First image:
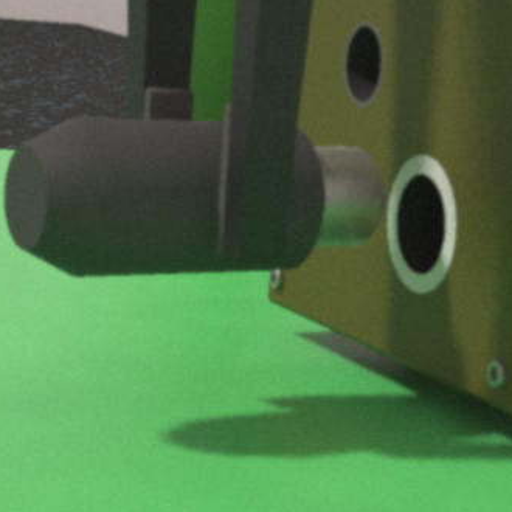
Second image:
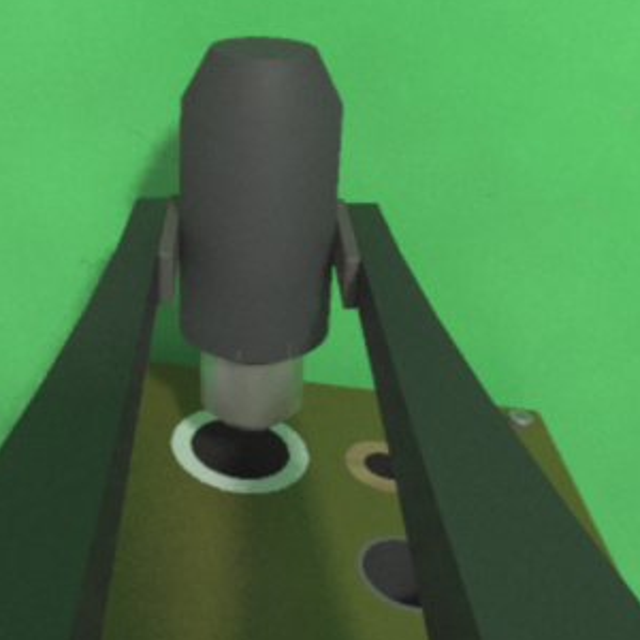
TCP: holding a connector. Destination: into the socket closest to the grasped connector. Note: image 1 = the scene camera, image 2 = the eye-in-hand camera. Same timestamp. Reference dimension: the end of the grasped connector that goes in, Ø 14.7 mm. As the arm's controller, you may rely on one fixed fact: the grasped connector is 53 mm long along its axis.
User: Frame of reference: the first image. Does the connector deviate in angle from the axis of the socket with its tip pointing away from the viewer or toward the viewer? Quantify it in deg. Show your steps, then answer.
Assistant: If it were straight, the connector would be seen about 62° from end-on
It's seen about 56° from end-on
Its rear end leans 62 - 56 = 6° toward the viewer, so its tip points away from the viewer
So: Away, 6°
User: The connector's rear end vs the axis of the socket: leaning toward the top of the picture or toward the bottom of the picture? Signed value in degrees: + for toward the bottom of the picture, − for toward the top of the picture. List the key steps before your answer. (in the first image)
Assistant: Tip at (365, 196)
50 mm back along its center line: (48, 197)
If it were straight, that would be at (32, 192)
The difference has a component of 5.0 px toward the bottom of the picture
At about 7.59 px/mm, that's 5.0 / 7.59 = 0.7 mm
Its rear end leans asin(0.7 / 50) = 1° that way, so its tip points toward the top of the picture
So: 1
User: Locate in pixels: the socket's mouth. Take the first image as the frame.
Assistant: (420, 224)
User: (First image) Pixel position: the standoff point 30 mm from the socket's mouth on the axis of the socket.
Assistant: (237, 223)
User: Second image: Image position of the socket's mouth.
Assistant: (240, 447)
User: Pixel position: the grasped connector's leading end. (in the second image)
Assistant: (250, 409)
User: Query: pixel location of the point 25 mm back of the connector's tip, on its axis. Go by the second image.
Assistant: (256, 251)
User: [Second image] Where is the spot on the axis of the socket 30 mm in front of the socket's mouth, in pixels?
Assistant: (269, 270)
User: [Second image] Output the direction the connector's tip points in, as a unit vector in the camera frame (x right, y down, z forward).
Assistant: [-0.02, 0.94, 0.34]
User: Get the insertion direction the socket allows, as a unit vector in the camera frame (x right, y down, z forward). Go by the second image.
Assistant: [-0.14, 0.93, 0.33]
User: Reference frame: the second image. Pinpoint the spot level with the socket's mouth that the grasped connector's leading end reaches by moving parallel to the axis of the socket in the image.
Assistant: (241, 464)
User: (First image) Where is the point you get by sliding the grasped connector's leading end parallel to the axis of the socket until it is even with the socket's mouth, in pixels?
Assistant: (422, 197)
